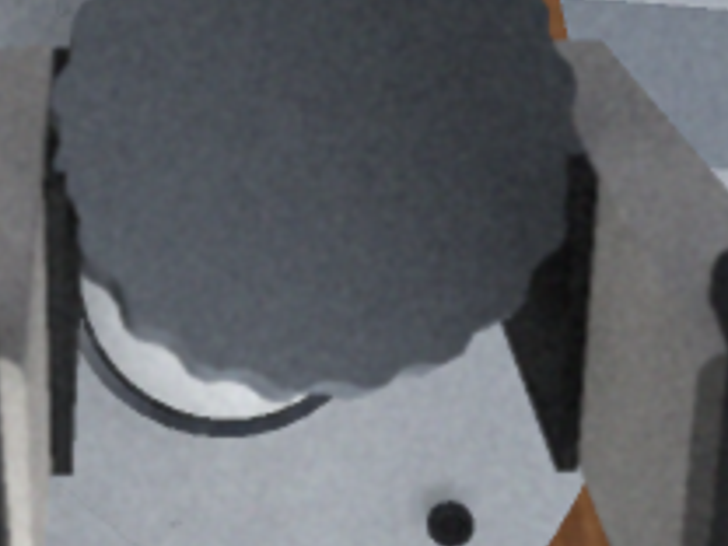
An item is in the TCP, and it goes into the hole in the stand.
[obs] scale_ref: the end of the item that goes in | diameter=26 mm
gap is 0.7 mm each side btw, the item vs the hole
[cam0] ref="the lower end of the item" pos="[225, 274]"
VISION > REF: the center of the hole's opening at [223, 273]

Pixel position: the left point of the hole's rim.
[74, 274]
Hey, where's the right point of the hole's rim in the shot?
[372, 273]
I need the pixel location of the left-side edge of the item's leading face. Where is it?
[95, 273]
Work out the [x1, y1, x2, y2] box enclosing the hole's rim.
[74, 128, 372, 423]
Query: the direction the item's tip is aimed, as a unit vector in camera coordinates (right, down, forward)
[-0.03, 0.21, 0.98]
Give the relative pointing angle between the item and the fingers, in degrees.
33°
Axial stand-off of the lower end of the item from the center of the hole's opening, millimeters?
Unclear from nearly end-on: about 0 to 14 mm. A side view would help.
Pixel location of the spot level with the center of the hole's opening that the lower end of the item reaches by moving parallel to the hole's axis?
[224, 279]
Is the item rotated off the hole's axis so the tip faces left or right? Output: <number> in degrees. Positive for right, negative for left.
-3
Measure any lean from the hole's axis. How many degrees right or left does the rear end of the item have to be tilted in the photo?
3° left.
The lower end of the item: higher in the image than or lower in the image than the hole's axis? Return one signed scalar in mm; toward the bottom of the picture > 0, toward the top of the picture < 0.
0.6
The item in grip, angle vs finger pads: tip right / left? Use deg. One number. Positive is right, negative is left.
-3
